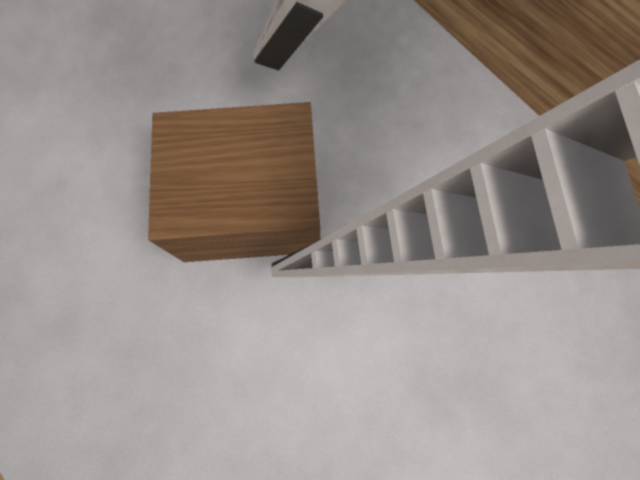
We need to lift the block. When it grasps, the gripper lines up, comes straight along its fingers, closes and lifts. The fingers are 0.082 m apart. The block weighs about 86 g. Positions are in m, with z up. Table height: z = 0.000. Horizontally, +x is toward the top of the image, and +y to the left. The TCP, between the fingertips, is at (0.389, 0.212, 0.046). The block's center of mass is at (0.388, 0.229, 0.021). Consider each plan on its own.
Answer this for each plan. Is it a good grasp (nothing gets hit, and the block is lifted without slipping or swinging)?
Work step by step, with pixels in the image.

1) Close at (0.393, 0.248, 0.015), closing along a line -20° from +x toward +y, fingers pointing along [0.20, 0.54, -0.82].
Open fingertips: (165, 265) and (239, 108)
Their height above the table: 0.015 m
Way in: clear.
The fingers overlap it by 0.037 m from their tips.
Width at the pads: 0.070 m
Once gripped, the pads press on it about 5° from head-on.
Weight: about 86 g
Center of mass: (242, 187)
The pads can hold that.
Answer: Yes.

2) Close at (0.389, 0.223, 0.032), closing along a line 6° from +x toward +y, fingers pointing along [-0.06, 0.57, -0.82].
Open fingertips: (247, 89) and (261, 272)
Their height above the table: 0.032 m
Way in: clear.
The fingers overlap it by 0.016 m from their tips.
Width at the pads: 0.053 m
Once gripped, the pads press on it head-on.
Weight: about 86 g
Center of mass: (242, 187)
The pads can hold that.
Answer: Yes.

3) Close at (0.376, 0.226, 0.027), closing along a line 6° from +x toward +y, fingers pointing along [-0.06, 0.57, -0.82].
Open fingertips: (239, 120) and (252, 306)
Their height above the table: 0.027 m
Way in: clear.
The fingers overlap it by 0.021 m from their tips.
Width at the pads: 0.054 m
Once gripped, the pads press on it head-on.
Weight: about 86 g
Center of mass: (242, 187)
The pads can hold that.
Answer: Yes.
